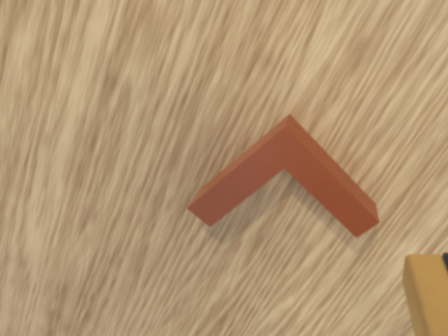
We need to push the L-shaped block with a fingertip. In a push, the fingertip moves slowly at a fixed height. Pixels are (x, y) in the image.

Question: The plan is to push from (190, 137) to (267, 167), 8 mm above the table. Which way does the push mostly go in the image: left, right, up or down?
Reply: right

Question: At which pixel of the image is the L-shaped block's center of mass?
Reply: (287, 178)

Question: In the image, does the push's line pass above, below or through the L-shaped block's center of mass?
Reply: Through it

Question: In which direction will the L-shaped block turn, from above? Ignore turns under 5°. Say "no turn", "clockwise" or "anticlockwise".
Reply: no turn
